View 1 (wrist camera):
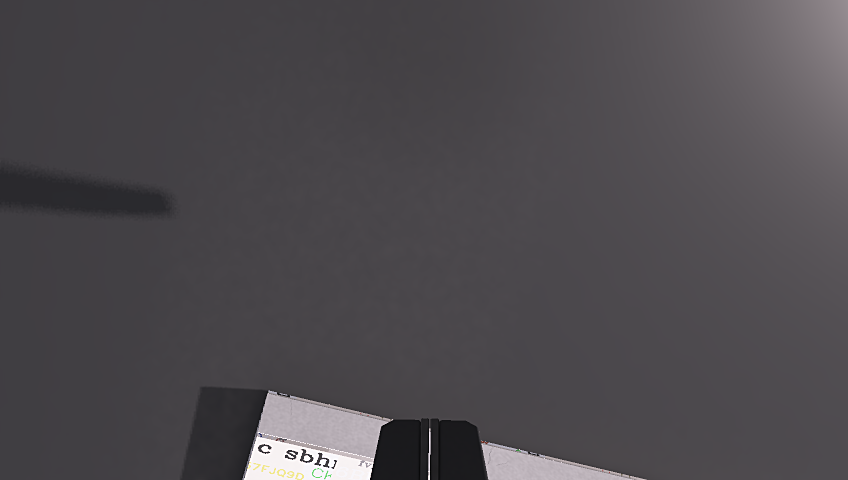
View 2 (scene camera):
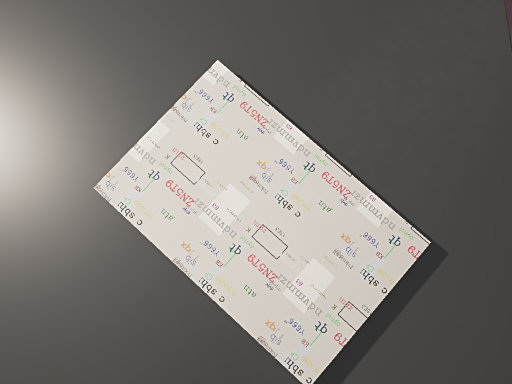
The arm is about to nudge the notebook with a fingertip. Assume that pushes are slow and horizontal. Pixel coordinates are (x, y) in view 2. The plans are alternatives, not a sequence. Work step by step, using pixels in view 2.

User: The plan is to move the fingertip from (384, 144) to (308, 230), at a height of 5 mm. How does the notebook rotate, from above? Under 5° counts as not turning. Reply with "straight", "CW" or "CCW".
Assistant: Center of mass: (260, 216)
Looking along the push, its line passes 24 mm left of the center of mass.
Pushing on the left turns it clockwise.
Answer: CW

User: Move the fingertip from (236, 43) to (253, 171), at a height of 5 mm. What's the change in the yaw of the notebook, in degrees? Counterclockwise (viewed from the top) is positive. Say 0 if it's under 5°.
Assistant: Center of mass: (260, 216)
Looking along the push, its line passes 1 mm right of the center of mass.
The fingertip meets that side 49° from head-on, so it slides along it, and the force ends up right of the center of mass.
That turns it counterclockwise.
Answer: 16
